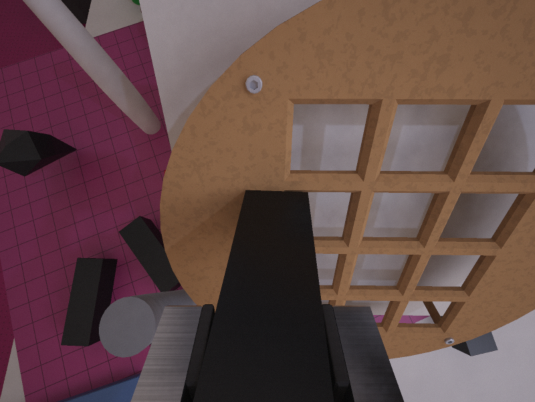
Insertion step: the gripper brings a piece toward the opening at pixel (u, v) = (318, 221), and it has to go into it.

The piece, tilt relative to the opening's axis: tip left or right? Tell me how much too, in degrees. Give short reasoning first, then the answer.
Tip at [276, 215]
50 mm back along its center line: [268, 352]
If it were straight, that would be at [278, 353]
The difference has a component of 10.3 px left
At about 4.52 px/mm, that's 10.3 / 4.52 = 2.3 mm
Its back end leans asin(2.3 / 50) = 3° that way, so its tip points right
Answer: right, 3 deg
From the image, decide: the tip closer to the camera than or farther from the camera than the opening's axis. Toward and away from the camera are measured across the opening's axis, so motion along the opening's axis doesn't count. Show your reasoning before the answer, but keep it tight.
Tip at [276, 215], opening at [318, 221]
Gap along the axis ≈ 0.7 mm
Pushed straight in, it lands at [276, 214]
Its miss has a component of 11.6 px closer to the camera
Scale that way ≈ 2.09 px/mm
Offset = 11.6 / 2.09 = 5.6 mm
Answer: closer
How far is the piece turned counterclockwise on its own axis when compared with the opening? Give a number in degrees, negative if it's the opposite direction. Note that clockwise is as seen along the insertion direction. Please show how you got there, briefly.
Across its tip, its midline runs from [246, 214] to [305, 216]
Matched to the opening, that would run from [246, 214] to [305, 216]
So it's rolled about 0°
Answer: 0
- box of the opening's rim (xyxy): [286, 194, 354, 243]
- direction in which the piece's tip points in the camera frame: [0.06, -0.56, 0.83]
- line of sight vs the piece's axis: 37 deg
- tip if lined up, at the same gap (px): [318, 222]
